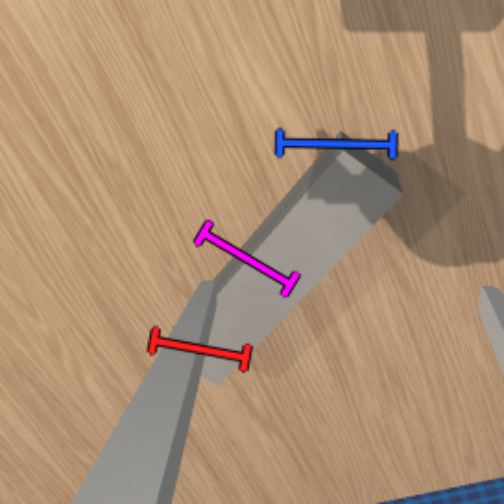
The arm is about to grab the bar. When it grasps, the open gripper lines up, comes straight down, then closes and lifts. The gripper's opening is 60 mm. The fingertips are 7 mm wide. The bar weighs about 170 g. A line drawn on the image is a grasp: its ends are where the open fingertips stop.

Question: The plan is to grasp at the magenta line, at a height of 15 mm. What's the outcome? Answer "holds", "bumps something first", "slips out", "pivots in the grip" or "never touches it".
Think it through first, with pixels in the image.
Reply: Open fingertips: (203, 233) and (290, 284)
Way in: a finger hits the bar at (292, 292).
Answer: bumps something first
